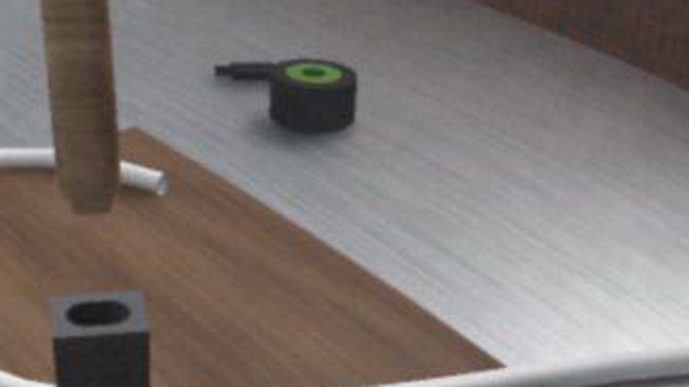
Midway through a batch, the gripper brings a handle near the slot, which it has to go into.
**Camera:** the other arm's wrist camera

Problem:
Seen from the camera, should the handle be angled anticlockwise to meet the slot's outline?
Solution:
Yes
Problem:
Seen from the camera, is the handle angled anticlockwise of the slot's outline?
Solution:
No
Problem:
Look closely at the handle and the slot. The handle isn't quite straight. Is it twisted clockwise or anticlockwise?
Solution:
clockwise
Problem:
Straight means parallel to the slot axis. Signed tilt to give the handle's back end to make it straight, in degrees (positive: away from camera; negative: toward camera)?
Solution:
-8°
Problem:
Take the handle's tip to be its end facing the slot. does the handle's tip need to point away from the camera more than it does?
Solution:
yes
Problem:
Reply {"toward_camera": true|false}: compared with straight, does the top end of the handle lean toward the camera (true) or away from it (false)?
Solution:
{"toward_camera": false}
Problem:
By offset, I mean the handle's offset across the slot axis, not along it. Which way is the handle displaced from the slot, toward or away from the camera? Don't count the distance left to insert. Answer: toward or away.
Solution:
toward
